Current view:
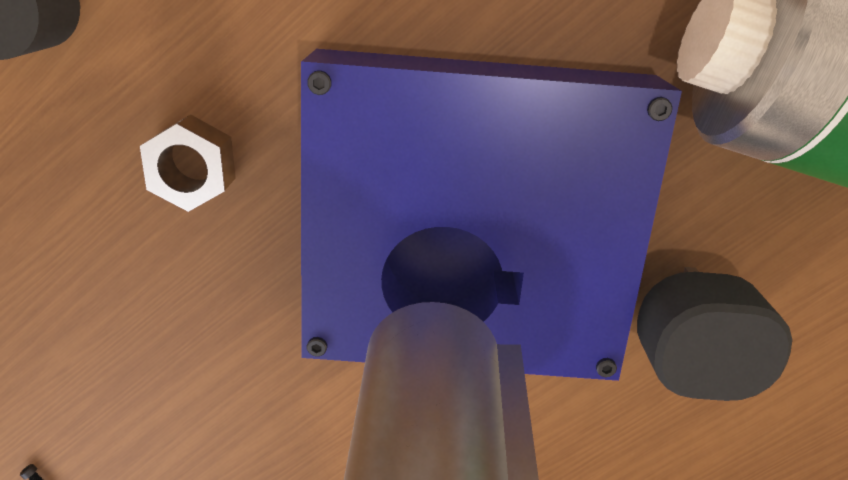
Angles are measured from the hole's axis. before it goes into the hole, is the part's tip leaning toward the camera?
yes
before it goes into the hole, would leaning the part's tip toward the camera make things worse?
yes
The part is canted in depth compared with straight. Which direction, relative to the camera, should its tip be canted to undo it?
Away from the camera
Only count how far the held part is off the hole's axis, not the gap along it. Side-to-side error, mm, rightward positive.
-2.5 mm
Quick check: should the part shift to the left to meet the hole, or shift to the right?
It should shift to the right.
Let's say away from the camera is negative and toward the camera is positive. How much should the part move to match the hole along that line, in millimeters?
+7.2 mm
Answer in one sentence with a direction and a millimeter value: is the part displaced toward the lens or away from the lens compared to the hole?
It is displaced 7.2 mm away from the lens.
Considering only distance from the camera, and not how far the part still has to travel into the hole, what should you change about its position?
Move it closer to the camera
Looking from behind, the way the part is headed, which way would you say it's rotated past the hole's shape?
Counterclockwise.
